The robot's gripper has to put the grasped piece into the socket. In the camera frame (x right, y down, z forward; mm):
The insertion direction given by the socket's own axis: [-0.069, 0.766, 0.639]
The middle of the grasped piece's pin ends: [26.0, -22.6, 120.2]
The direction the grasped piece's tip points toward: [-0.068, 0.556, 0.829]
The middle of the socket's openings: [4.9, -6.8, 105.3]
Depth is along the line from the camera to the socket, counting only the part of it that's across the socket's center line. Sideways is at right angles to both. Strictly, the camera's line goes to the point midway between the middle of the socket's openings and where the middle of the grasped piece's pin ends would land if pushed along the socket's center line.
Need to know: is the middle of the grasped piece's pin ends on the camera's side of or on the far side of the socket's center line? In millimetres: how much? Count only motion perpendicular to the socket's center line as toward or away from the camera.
Far side, 25 mm

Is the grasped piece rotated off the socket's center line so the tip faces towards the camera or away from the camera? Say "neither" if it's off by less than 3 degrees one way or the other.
Away

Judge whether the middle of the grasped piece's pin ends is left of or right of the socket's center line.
Right
